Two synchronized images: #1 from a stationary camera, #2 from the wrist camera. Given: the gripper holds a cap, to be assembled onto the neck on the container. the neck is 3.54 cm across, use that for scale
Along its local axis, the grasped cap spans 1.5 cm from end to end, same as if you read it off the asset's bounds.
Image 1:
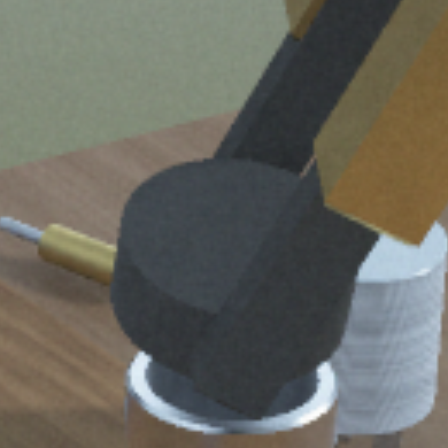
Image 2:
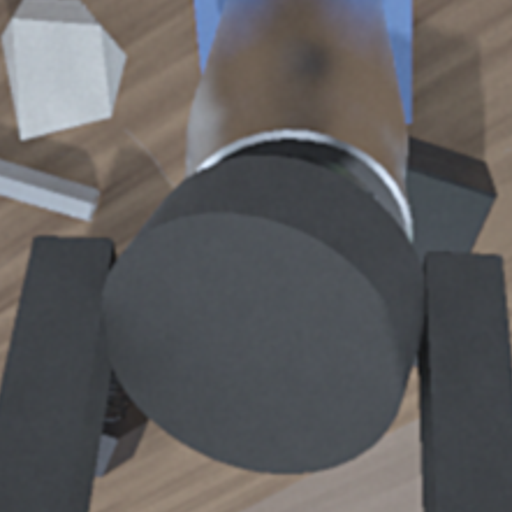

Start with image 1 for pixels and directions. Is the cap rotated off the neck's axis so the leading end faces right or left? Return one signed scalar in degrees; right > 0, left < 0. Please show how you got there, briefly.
Leading end at [228, 305]
10 mm back along its center line: [236, 259]
If it were straight, that would be at [230, 250]
The difference has a component of 6.6 px right
At about 6.2 px/mm, that's 6.6 / 6.2 = 1.1 mm
Its tail end leans asin(1.1 / 10) = 6° that way, so its leading end points left
Final answer: -6
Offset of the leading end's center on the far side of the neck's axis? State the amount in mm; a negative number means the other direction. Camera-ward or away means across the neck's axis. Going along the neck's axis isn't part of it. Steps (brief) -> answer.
Image 1: leading end at [228, 305], neck at [232, 376]
Image 2: leading end at [284, 286], neck at [291, 246]
Let g be the gap along the axis, d the offset away from image 1's camera, and s the offset to the right in image 1
s ≈ -1.1 mm
In image 1 it looks 11.6 mm out along the axis: 0.87 g + 0.49 d = 11.6
In image 2 it looks -0.7 mm across the axis (right is positive): 1.0 d - 0.06 s = -0.7
Solving: g = 13.8 mm, d = -0.8 mm
Final answer: -0.8
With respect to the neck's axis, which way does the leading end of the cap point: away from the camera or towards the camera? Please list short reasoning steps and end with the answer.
If it were straight, the cap would be seen about 62° from end-on
It's seen about 48° from end-on
Its tail end leans 62 - 48 = 14° towards the camera, so its leading end points away from the camera
Final answer: Away
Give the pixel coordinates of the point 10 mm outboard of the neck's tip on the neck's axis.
[234, 323]
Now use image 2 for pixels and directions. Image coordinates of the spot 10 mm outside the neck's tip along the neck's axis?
[289, 280]
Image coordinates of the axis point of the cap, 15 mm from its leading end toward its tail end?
[249, 353]
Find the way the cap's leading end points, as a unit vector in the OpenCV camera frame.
[0.23, -0.51, 0.83]
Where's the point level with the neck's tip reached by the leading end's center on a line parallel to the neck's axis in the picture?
[287, 239]
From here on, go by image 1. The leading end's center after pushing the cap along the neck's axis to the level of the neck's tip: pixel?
[225, 378]
